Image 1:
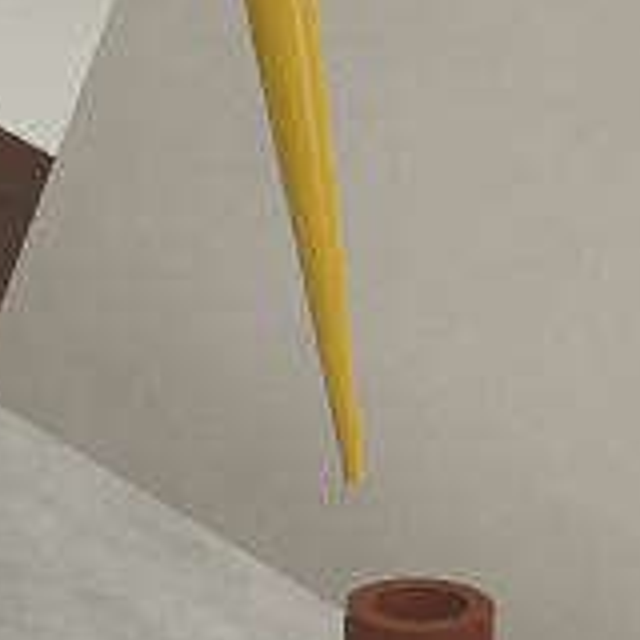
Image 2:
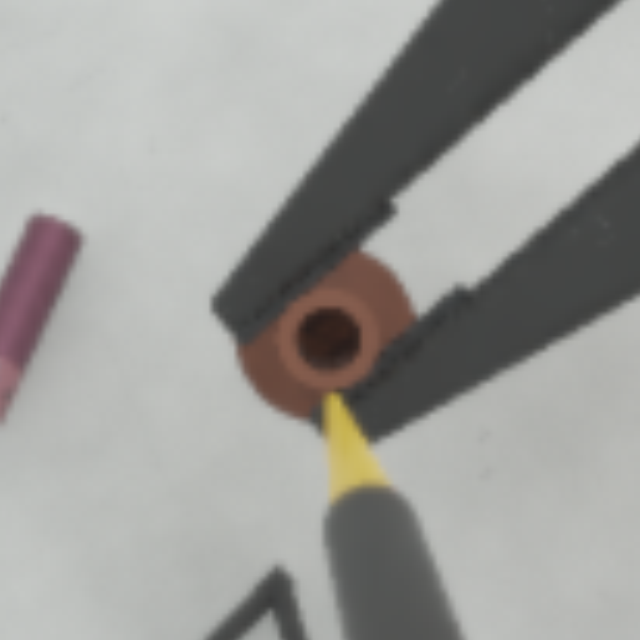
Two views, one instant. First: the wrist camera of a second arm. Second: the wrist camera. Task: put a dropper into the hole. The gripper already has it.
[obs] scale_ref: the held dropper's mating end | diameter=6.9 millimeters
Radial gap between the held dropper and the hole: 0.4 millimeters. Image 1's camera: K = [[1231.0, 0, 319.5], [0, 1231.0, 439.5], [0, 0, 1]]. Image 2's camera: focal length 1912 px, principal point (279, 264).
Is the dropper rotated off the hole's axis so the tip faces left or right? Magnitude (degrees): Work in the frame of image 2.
2.9° left
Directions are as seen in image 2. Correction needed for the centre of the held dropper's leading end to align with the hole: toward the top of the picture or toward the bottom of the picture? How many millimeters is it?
6.7 mm up
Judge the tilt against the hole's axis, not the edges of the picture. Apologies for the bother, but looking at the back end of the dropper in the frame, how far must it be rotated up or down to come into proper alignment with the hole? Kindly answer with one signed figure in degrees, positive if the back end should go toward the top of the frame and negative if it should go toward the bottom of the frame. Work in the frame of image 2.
+9.3°
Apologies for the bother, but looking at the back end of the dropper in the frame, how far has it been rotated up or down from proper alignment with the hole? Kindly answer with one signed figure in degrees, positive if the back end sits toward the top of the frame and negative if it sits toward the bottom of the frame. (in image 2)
-9.3°
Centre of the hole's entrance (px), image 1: (419, 603)
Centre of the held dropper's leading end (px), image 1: (353, 480)
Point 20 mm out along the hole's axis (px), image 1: (424, 355)
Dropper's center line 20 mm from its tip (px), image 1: (315, 235)
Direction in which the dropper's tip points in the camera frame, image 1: [0.15, 0.97, 0.16]
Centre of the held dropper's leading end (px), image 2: (332, 399)
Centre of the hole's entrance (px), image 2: (328, 339)
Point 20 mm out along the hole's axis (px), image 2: (329, 342)
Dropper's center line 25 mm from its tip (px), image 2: (347, 451)
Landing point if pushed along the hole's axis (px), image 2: (331, 395)
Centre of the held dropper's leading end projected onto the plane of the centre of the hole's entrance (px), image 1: (352, 585)
